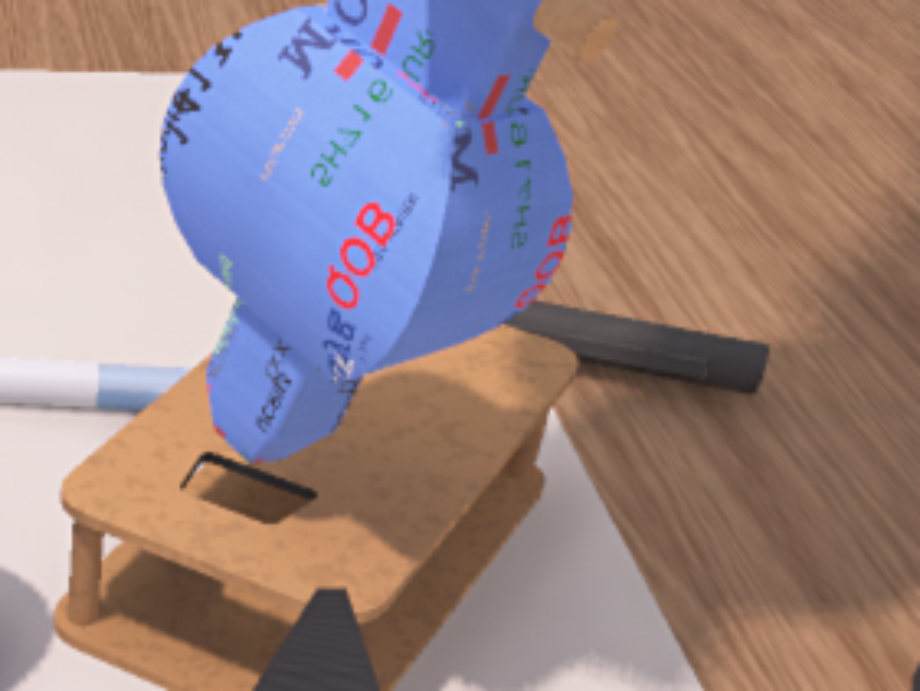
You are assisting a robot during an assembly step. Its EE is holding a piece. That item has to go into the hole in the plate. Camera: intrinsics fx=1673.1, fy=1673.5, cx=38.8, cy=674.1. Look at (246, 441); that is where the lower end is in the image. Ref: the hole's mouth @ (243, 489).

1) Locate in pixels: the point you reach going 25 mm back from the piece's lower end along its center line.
(308, 305)
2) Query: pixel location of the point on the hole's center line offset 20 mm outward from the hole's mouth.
(259, 376)
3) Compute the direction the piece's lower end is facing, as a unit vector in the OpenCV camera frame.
[-0.26, 0.67, 0.70]
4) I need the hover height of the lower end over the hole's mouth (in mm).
9.7
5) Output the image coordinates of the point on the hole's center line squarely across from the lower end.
(251, 436)
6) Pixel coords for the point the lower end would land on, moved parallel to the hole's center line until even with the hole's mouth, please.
(239, 494)
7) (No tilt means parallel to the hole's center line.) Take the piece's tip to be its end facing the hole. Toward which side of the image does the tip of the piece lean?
Left
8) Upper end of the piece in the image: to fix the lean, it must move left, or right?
left
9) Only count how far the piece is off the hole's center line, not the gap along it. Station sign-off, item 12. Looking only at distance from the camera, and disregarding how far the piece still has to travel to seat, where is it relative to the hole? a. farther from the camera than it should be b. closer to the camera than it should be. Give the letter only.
b
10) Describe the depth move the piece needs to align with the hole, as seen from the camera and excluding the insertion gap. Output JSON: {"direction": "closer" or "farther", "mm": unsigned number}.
{"direction": "farther", "mm": 1.6}
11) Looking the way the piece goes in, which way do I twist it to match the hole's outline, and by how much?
Counterclockwise, 17.1°
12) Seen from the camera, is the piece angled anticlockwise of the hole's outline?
No
